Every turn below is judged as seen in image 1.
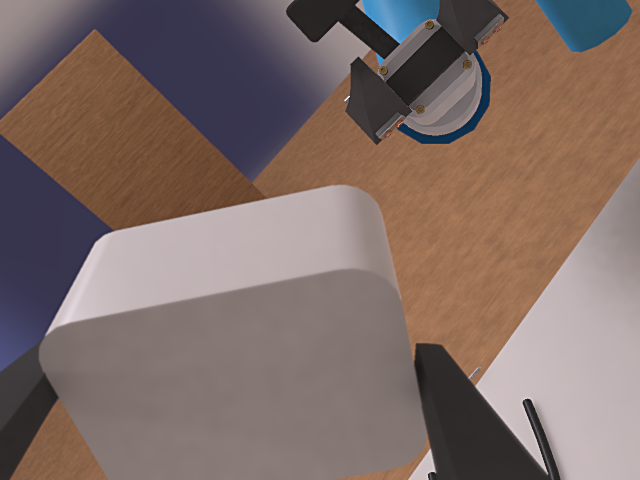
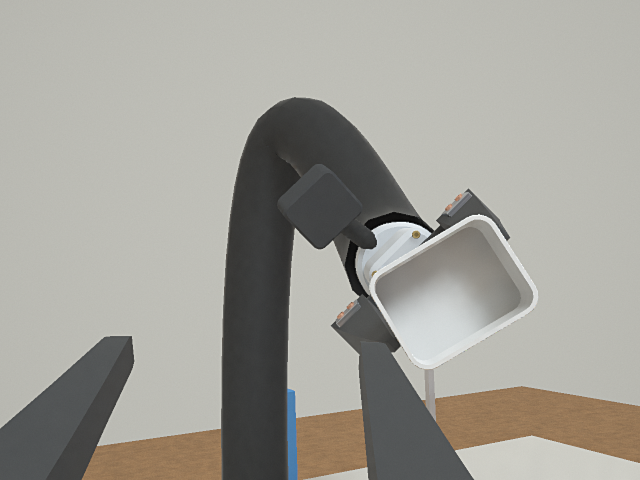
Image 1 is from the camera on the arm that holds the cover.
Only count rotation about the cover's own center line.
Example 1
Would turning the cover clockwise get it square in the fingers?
Yes
